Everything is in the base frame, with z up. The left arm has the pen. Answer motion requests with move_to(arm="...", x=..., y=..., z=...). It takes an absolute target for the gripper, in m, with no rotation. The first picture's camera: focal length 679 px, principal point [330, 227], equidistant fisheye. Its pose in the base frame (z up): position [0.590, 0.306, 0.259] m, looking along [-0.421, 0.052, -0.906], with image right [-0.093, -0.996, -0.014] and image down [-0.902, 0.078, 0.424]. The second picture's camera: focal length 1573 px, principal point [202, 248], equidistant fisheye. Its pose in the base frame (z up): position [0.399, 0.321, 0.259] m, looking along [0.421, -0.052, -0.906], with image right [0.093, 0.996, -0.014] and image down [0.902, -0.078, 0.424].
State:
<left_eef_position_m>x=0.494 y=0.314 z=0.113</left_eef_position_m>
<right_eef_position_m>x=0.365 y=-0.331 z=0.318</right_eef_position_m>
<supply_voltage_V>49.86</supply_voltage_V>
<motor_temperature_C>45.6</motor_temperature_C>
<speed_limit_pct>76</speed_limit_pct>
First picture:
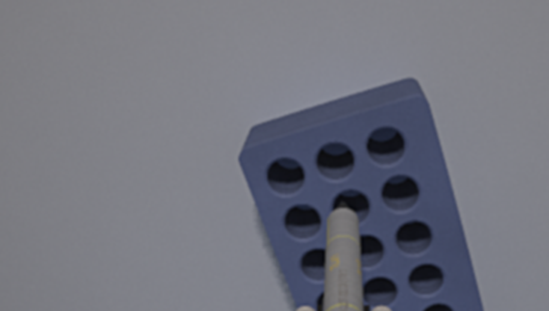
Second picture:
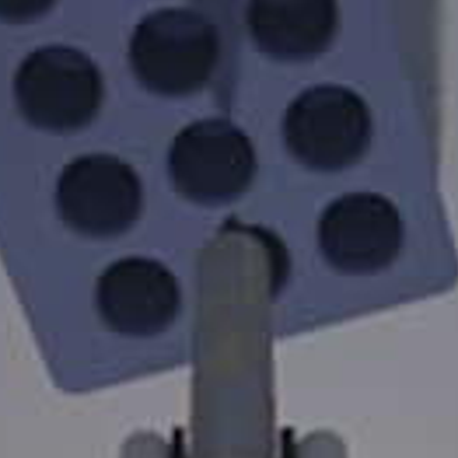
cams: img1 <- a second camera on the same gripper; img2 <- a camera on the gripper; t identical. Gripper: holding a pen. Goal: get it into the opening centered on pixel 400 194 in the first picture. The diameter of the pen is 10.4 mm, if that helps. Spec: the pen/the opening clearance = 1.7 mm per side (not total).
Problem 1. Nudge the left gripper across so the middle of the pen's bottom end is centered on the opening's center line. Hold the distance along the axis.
move_to(arm="left", x=0.492, y=0.293, z=0.113)

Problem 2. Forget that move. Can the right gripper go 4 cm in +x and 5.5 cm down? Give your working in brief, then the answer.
Now at x=0.365 y=-0.331 z=0.318
Move by x=0.040 y=0.000 z=-0.055
x: 0.365 + 0.040 = 0.405
y: -0.331 + 0.000 = -0.331
z: 0.318 - 0.055 = 0.263
Final answer: move_to(arm="right", x=0.405, y=-0.331, z=0.263)
